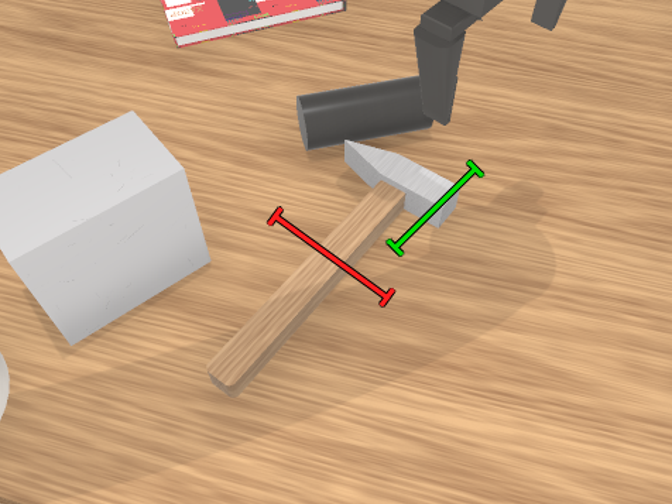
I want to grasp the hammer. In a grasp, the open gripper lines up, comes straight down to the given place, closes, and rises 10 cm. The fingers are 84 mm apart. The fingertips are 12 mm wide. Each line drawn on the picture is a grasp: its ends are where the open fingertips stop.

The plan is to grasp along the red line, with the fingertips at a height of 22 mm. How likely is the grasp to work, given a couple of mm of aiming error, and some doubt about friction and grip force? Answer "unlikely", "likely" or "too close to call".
unlikely
